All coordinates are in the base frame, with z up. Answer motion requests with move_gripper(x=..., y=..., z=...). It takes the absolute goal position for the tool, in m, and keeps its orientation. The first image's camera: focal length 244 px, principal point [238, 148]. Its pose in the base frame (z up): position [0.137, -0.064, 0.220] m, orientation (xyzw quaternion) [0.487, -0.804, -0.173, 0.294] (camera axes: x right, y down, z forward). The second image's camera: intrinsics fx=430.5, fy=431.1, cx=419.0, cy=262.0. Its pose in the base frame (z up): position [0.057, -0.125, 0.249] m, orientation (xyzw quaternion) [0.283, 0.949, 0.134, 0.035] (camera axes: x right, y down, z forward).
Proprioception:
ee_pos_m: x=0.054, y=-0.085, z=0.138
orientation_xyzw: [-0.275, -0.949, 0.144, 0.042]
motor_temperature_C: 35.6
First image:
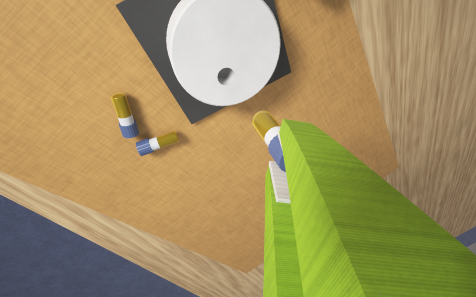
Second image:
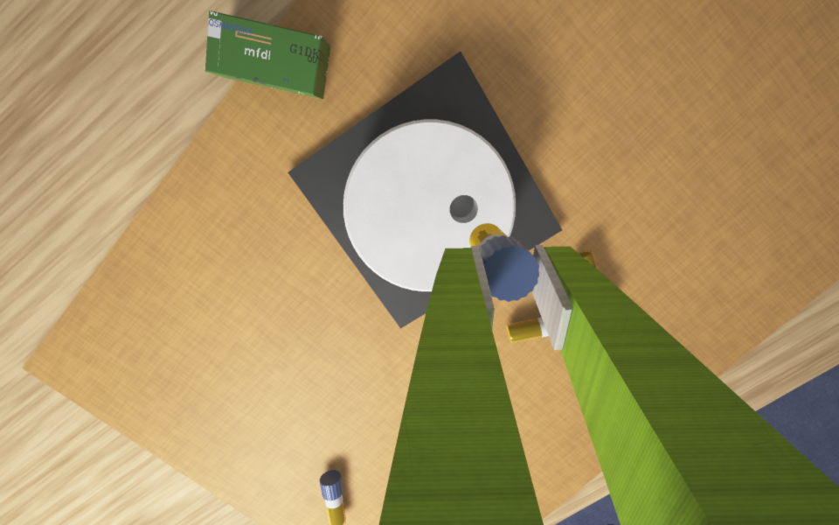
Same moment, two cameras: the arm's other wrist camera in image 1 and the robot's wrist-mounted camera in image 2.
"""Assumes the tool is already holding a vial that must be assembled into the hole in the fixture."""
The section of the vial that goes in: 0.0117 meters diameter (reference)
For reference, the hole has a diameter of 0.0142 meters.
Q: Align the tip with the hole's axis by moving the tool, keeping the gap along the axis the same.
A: move_gripper(x=0.054, y=-0.084, z=0.138)
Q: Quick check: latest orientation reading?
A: [-0.275, -0.949, 0.144, 0.042]
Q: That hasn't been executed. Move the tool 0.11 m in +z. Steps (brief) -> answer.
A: Now at x=0.054, y=-0.085, z=0.138
Move by x=0.000, y=0.000, z=0.110
x: 0.054 + 0.000 = 0.054
y: -0.085 + 0.000 = -0.085
z: 0.138 + 0.110 = 0.248
=> move_gripper(x=0.054, y=-0.085, z=0.248)
